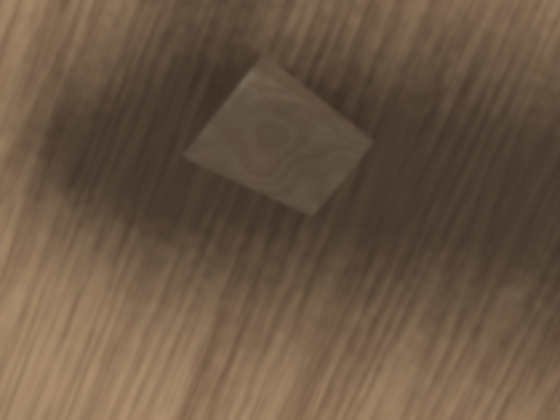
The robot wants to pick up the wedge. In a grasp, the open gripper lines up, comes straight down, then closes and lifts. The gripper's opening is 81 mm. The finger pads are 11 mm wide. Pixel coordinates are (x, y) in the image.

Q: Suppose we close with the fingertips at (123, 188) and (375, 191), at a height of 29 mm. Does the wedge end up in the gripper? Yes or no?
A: No
